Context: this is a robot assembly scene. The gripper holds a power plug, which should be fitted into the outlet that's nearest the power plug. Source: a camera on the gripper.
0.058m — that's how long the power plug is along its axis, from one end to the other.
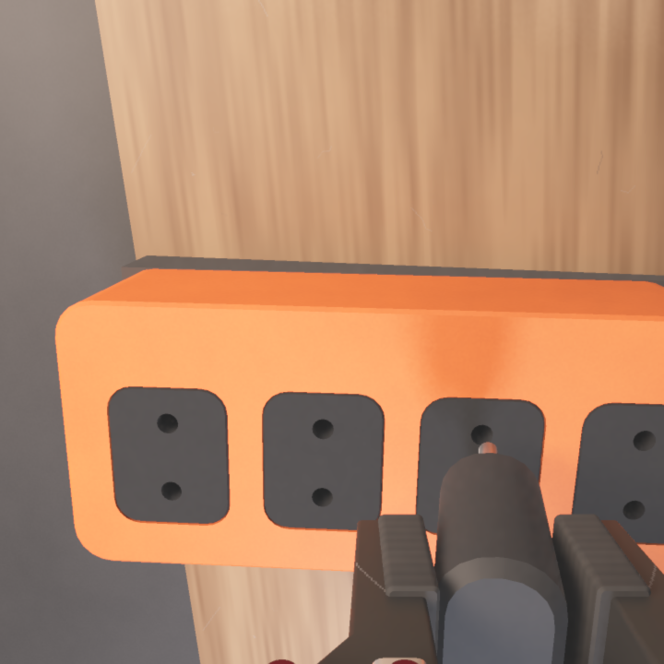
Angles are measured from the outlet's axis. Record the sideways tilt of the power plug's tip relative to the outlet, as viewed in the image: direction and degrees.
Right, 7°
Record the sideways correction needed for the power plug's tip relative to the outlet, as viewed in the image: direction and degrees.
Left, 7°
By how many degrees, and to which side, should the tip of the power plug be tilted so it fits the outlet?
7° to the left
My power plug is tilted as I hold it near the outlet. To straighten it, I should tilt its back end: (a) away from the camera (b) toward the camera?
a
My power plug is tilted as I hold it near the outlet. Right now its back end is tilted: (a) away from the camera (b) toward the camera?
b
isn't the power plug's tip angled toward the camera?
no
